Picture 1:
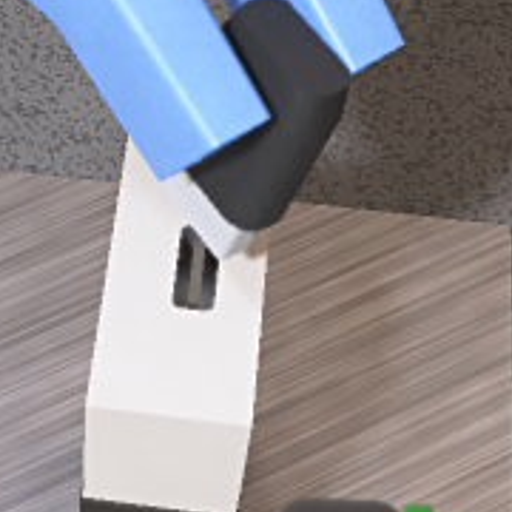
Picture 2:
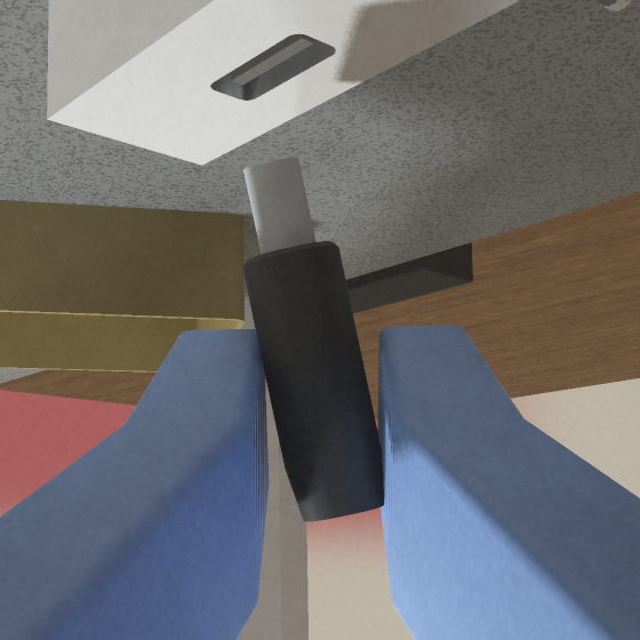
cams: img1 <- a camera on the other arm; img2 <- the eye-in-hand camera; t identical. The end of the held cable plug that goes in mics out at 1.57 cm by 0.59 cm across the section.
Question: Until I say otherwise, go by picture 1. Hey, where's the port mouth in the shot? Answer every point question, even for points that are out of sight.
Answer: x=197, y=267
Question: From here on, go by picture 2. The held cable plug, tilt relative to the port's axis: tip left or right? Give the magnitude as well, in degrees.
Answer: 11 deg left
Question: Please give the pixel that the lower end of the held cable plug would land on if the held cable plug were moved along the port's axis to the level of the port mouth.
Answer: x=271, y=69
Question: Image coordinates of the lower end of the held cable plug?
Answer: x=272, y=176
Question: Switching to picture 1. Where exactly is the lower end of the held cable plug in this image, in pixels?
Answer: x=203, y=216
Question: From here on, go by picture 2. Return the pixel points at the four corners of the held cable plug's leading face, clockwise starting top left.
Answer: x=242, y=165, x=297, y=153, x=298, y=185, x=250, y=196
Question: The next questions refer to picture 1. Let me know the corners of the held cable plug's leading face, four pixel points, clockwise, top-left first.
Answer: x=157, y=184, x=187, y=171, x=249, y=249, x=219, y=262
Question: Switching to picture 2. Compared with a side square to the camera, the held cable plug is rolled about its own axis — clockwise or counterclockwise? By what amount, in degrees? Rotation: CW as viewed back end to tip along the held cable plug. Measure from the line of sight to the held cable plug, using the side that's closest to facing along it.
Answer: 1 deg clockwise
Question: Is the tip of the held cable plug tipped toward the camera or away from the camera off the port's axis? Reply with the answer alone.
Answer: toward
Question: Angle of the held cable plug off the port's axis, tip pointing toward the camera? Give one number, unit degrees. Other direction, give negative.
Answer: 8
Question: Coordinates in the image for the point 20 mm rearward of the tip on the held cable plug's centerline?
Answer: x=309, y=351
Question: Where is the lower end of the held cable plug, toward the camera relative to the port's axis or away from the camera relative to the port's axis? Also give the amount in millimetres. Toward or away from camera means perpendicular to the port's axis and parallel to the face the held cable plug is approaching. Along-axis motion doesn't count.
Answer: 0 mm
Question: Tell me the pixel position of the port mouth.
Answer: x=271, y=69
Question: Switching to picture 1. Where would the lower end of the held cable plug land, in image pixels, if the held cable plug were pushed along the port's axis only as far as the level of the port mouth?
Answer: x=197, y=267
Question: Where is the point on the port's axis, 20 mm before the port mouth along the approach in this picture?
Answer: x=206, y=184
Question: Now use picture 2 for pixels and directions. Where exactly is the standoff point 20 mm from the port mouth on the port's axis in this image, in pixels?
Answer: x=273, y=240
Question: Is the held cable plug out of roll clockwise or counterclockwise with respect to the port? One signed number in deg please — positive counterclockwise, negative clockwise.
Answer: 43
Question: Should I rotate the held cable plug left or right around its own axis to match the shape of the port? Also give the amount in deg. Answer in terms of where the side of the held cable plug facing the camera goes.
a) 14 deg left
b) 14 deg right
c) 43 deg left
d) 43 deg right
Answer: d
